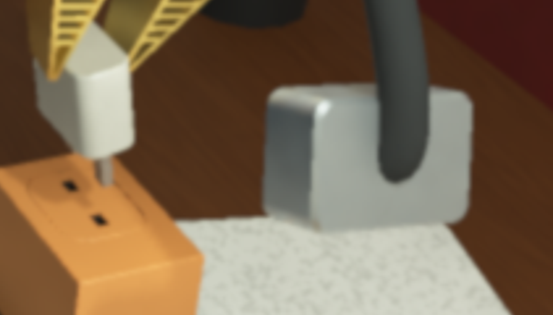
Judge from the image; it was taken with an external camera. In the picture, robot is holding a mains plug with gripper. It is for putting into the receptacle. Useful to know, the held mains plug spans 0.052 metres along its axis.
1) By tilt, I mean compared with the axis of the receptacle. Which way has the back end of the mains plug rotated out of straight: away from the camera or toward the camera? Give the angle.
Toward the camera, 6°
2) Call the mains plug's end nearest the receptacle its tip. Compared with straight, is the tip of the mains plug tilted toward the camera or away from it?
The tip is tilted 6° away from the camera.
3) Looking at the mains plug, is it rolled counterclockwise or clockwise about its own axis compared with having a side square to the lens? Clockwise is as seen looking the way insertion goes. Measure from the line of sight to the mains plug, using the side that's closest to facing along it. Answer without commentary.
Counterclockwise
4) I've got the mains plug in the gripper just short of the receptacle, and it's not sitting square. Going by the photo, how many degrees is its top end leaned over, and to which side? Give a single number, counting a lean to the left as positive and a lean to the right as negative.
9°
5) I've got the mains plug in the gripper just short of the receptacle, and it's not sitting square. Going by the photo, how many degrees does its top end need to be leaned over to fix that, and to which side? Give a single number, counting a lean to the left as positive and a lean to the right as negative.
-9°
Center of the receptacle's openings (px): [84, 202]
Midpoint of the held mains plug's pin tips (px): [89, 165]
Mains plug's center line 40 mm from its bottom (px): [81, 71]
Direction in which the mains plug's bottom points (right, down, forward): [0.10, 0.87, 0.48]
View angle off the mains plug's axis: 52°
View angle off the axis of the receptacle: 56°
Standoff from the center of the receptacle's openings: 15.6 mm
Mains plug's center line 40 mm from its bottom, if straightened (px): [100, 65]
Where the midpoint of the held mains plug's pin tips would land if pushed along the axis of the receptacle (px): [84, 202]
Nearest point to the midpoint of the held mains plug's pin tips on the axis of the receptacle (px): [89, 165]
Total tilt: 11°
